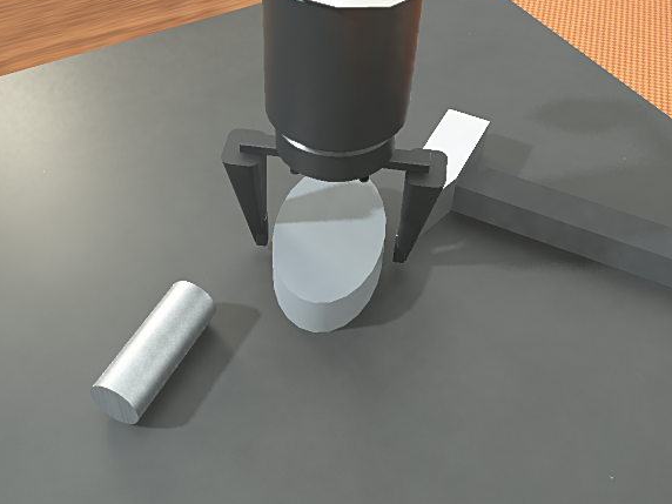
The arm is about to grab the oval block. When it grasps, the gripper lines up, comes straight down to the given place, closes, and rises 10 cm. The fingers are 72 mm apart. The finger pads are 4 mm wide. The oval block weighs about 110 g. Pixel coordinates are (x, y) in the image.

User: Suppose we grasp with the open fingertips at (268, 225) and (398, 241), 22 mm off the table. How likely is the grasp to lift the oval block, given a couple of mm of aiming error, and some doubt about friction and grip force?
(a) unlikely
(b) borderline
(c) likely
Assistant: b
